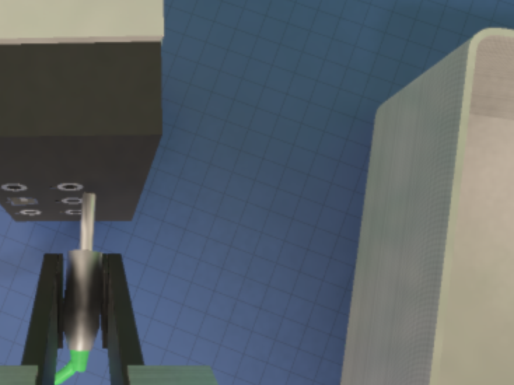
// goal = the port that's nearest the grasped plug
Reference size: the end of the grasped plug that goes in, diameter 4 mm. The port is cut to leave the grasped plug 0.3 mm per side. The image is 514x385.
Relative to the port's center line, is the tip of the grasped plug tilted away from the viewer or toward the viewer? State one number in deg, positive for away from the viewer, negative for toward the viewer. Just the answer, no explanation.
-0.3
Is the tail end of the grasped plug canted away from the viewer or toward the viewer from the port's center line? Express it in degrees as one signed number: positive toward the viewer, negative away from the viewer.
-0.3
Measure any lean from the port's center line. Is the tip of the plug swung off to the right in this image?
Yes.
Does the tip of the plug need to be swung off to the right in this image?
No.
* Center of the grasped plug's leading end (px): (89, 193)
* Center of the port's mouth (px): (70, 186)
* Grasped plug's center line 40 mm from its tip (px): (81, 327)
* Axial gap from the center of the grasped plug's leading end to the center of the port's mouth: 2.3 mm
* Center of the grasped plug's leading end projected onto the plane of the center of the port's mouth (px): (89, 185)
